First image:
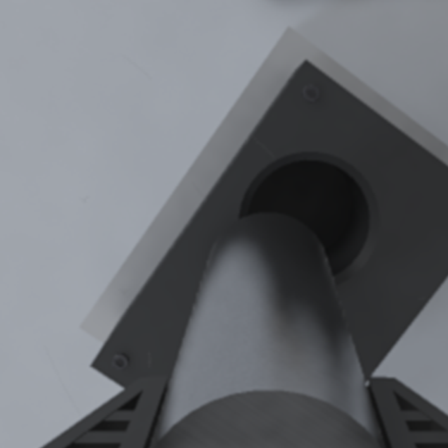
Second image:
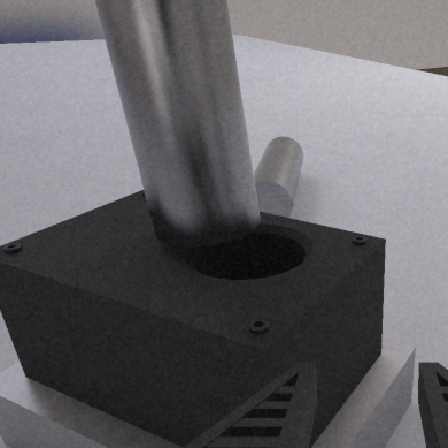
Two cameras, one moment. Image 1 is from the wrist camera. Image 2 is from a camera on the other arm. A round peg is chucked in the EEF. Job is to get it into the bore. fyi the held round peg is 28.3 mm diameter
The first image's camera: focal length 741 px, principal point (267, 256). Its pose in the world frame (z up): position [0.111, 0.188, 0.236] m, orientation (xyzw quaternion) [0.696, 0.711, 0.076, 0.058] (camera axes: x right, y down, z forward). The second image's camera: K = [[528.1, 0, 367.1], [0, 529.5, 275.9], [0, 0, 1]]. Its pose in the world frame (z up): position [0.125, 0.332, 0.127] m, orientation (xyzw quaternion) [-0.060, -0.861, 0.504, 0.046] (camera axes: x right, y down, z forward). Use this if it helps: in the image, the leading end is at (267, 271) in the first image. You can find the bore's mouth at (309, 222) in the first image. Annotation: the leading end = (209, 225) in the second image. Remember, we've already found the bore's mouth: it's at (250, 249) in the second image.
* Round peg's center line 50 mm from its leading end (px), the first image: (267, 351)
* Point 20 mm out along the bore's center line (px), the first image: (316, 236)
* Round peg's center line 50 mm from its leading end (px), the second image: (168, 26)
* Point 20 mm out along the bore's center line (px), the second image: (242, 176)
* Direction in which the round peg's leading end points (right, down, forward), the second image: [0.05, 0.88, 0.48]
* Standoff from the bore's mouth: 3.2 mm
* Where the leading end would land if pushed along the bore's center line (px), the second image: (210, 235)
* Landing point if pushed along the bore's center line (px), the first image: (267, 269)
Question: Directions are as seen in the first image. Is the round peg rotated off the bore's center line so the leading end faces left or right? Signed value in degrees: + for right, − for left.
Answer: +1
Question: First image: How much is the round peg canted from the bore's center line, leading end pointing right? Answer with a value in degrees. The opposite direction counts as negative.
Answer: +1
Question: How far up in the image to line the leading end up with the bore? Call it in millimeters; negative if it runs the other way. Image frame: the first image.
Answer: +11.0
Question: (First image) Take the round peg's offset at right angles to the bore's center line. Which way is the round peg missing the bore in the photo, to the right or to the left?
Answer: It's missing it to the left.
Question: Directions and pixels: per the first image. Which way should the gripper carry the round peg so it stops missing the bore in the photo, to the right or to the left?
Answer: It should carry it to the right.
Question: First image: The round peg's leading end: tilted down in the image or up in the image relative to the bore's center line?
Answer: Up
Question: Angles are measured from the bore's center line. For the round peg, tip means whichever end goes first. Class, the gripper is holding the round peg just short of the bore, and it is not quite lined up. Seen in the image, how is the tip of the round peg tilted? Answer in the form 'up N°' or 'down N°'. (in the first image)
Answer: up 3°
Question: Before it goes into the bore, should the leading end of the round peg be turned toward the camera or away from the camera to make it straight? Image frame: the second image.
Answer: away
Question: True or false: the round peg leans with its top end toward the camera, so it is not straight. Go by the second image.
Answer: False
